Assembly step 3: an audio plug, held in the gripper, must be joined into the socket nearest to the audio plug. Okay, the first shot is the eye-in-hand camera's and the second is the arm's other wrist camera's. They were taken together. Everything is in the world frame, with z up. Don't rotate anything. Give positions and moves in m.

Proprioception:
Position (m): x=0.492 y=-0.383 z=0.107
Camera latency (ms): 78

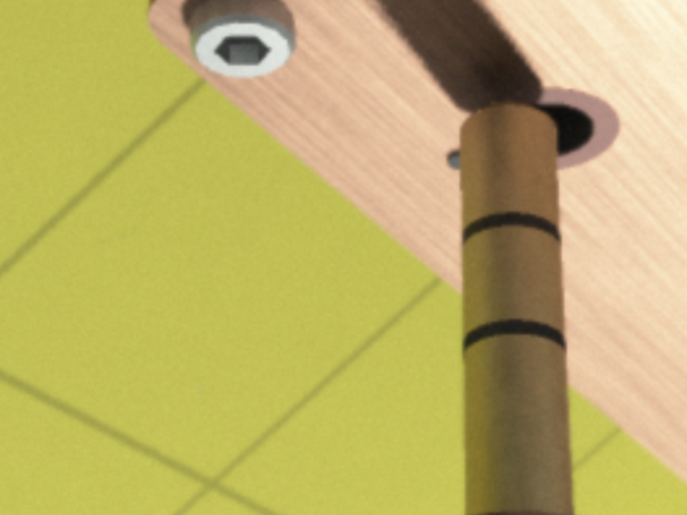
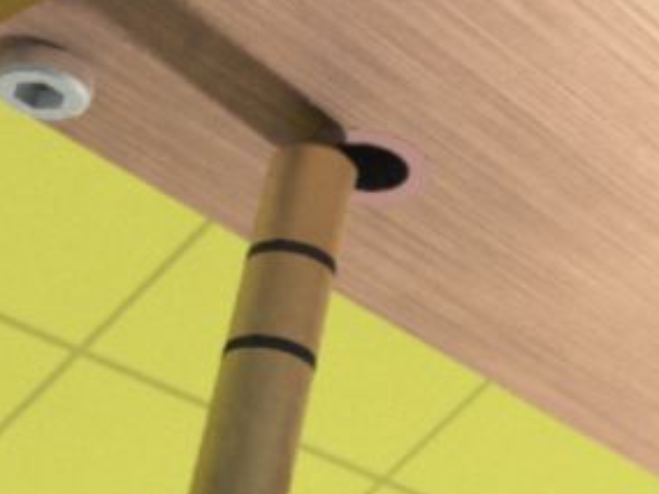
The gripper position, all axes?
x=0.492 y=-0.383 z=0.107
